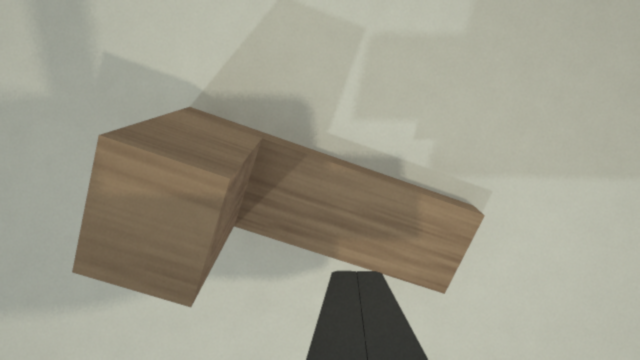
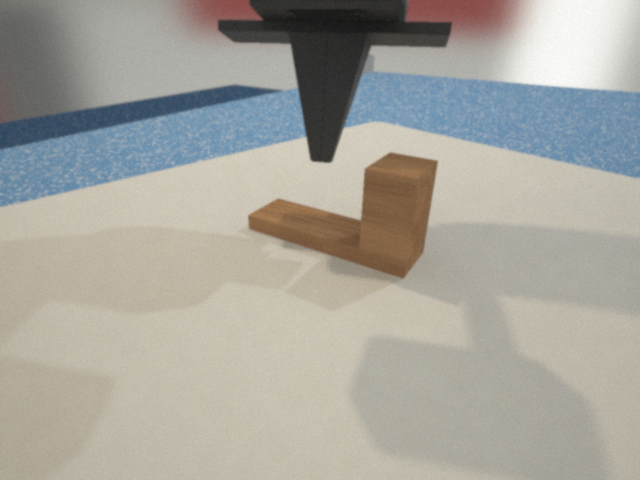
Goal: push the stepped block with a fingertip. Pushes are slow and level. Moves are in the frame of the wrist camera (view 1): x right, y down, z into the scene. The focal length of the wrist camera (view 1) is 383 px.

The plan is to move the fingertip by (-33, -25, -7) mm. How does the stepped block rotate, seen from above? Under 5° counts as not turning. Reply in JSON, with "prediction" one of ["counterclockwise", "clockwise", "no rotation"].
{"prediction": "counterclockwise"}

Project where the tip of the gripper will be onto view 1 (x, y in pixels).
(212, 177)

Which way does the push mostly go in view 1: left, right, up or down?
left

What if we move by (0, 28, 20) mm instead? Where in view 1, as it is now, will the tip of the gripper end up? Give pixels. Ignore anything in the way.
(349, 351)
